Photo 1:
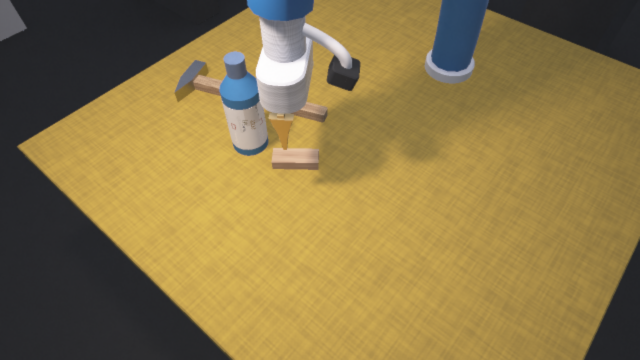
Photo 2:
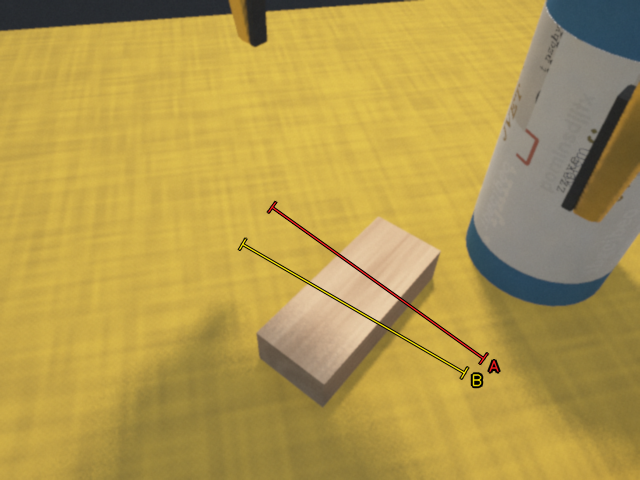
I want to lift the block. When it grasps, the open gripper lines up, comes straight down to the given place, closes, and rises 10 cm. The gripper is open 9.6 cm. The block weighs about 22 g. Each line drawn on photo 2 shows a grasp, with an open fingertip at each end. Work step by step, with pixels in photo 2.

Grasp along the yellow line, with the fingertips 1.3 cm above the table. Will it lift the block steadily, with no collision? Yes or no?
Open fingertips: (242, 244) and (464, 372)
Way in: clear.
The fingers overlap it by 0.4 cm from their tips.
Width at the pads: 2.9 cm
Once gripped, the pads press on it head-on.
Weight: about 22 g
Center of mass: (353, 302), 0.5 cm horizontally from the middle of where it's gripped
The pads can hold that.
Answer: Yes
